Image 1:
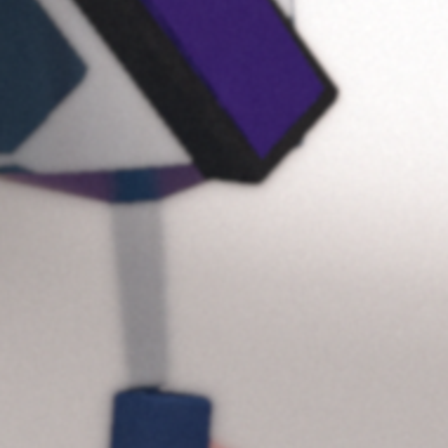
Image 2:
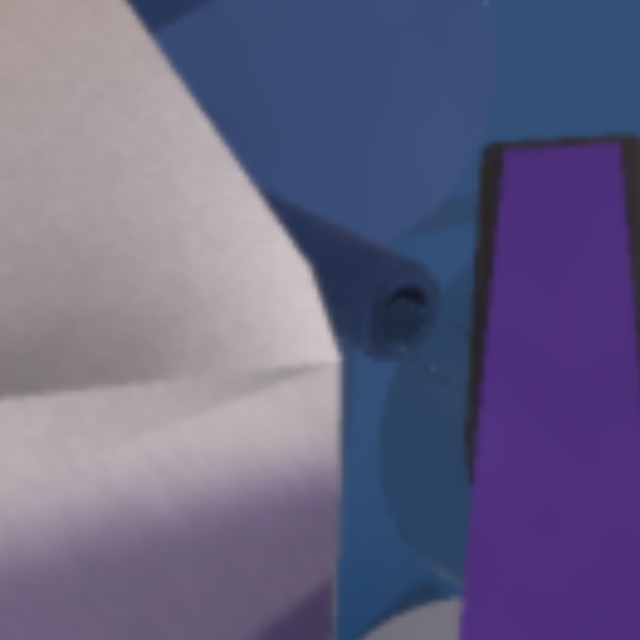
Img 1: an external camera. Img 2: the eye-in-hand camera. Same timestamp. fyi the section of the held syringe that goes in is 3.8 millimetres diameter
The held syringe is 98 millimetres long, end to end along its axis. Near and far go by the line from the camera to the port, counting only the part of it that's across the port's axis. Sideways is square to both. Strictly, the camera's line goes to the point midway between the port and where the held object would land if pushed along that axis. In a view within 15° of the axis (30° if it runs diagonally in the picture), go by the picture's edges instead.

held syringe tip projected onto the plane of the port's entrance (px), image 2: (392, 318)
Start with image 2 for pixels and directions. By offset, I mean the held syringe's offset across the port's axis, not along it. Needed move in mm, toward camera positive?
-0.9 mm
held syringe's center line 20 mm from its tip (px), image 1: (127, 95)
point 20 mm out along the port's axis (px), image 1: (186, 101)
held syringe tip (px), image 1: (149, 386)
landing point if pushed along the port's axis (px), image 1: (149, 391)
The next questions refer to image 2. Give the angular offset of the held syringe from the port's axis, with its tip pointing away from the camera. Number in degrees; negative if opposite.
8
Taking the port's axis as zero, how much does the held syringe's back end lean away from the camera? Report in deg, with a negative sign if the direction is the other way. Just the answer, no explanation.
-8
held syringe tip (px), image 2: (396, 320)
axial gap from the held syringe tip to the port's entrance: 0.4 mm
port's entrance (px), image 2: (404, 314)
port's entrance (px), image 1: (163, 392)
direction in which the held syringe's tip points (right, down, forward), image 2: [-0.62, -0.28, 0.74]
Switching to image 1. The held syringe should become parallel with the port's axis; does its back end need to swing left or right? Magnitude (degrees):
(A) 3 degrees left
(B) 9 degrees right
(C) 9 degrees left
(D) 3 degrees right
B
